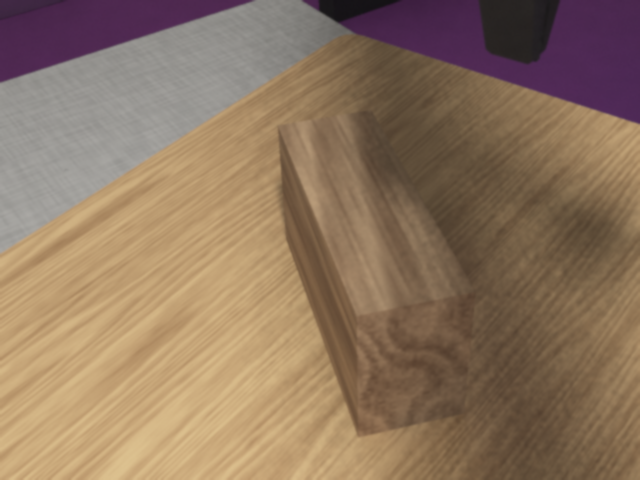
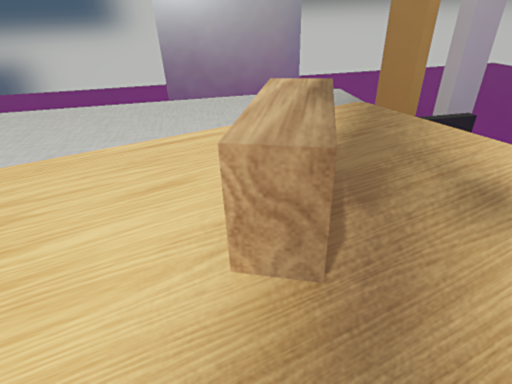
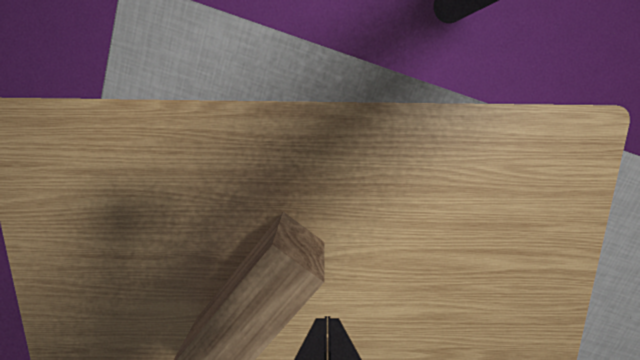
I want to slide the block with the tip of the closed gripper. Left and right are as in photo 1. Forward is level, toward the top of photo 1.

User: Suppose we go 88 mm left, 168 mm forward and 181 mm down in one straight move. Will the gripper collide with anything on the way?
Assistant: Yes
